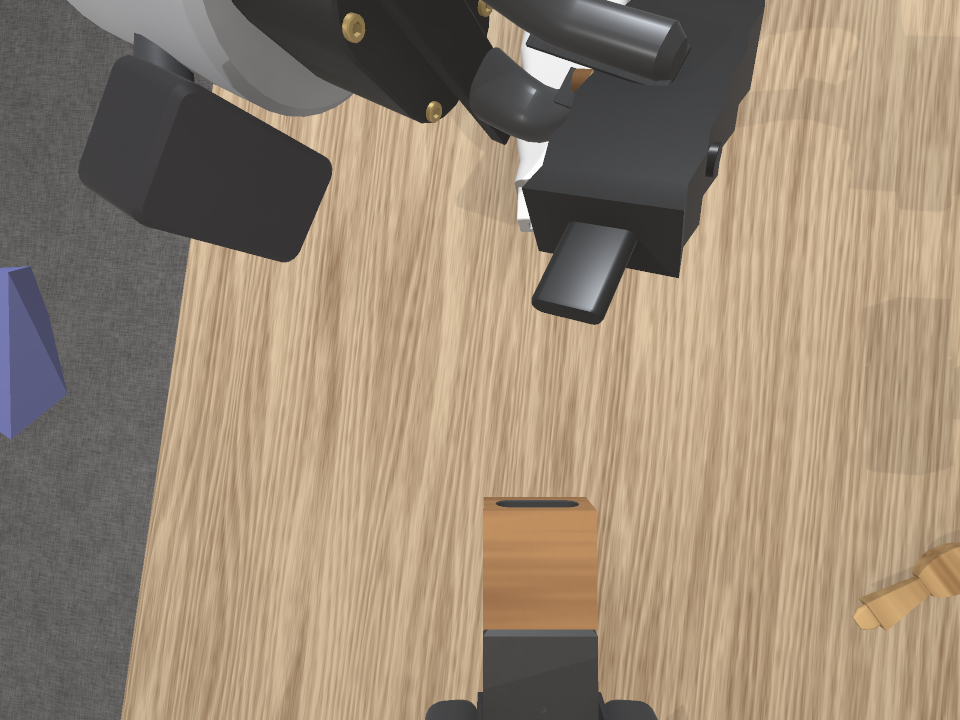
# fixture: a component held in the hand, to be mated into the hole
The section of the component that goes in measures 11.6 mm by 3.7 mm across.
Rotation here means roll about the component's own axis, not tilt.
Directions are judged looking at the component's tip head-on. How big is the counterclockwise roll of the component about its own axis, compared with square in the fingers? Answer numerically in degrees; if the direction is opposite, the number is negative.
+4

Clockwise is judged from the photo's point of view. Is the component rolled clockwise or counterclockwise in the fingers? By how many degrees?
4° counterclockwise

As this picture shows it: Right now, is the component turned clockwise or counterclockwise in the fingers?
counterclockwise

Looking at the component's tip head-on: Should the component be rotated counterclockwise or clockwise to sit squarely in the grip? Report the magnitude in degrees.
4° clockwise
